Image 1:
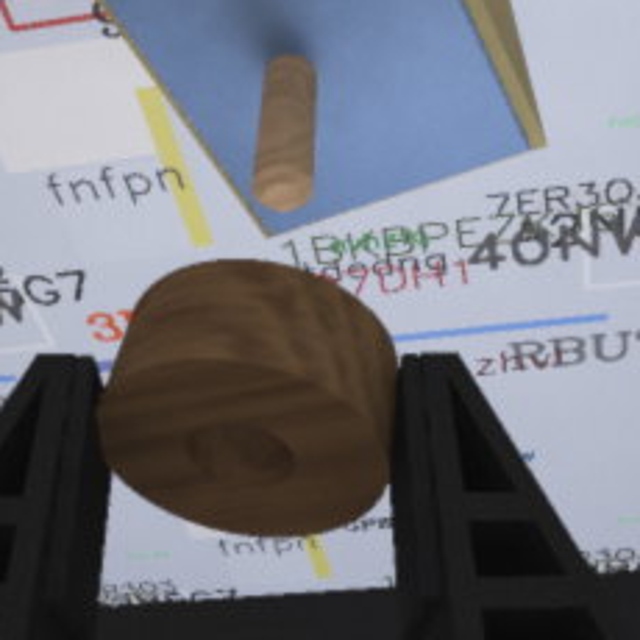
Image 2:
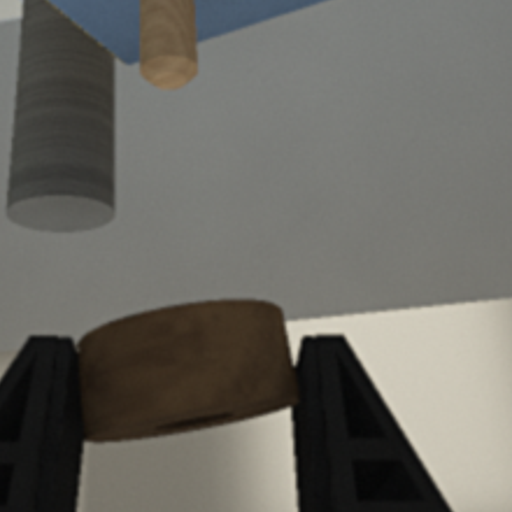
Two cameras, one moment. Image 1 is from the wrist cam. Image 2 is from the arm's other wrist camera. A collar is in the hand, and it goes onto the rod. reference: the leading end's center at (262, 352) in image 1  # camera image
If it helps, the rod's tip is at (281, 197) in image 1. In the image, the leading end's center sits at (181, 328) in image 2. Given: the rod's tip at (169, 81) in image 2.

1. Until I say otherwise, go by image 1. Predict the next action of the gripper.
Swing the collar's tail end 6° right, pivoting on its leading end. Shift the collar 1 mm right and 8 mm to the far side. Then push it straight on.
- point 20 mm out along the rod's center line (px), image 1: (271, 328)
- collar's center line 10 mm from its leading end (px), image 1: (241, 448)
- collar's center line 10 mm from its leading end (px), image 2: (193, 415)
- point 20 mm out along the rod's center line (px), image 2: (174, 229)
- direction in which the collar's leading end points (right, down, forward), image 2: [-0.17, -0.88, 0.43]
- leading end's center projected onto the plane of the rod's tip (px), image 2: (174, 112)
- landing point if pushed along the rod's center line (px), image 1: (279, 144)
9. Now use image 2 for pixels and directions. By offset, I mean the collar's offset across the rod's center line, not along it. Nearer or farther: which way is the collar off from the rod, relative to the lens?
Farther
